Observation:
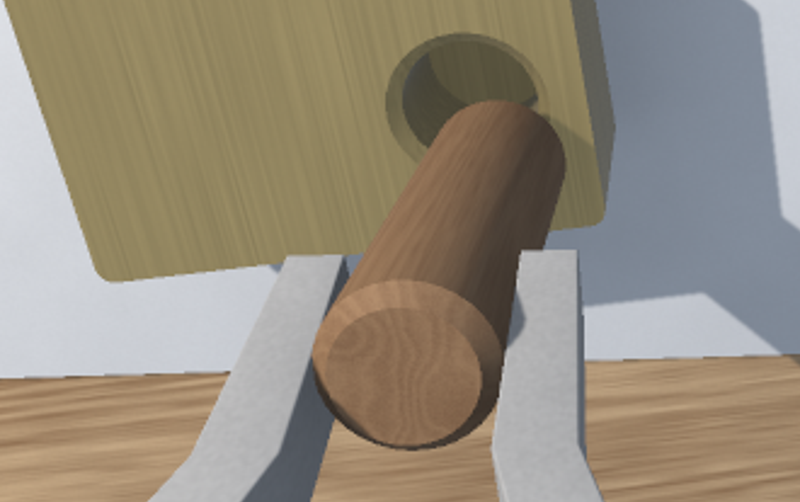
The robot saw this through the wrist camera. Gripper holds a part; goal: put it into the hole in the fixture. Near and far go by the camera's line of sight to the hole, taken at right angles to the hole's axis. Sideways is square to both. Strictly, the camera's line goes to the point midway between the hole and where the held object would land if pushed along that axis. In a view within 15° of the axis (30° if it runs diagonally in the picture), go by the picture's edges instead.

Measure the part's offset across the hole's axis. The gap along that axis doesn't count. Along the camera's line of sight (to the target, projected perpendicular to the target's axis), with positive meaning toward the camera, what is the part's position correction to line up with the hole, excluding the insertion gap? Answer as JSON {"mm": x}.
{"mm": 5.3}
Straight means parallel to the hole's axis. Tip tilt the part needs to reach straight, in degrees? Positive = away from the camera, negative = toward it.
-4°
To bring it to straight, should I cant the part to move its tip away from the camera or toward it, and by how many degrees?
Tip toward the camera, 4°
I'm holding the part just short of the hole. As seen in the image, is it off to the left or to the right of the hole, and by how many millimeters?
To the right, 7.0 mm
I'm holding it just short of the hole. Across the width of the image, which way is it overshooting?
To the right.
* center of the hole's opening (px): (468, 109)
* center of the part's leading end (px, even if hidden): (501, 158)
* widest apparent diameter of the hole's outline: 139 px
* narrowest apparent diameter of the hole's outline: 123 px
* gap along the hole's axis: 1.4 mm
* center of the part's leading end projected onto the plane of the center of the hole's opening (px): (502, 154)
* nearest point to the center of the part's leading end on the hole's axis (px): (466, 113)
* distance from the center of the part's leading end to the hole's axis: 8.8 mm
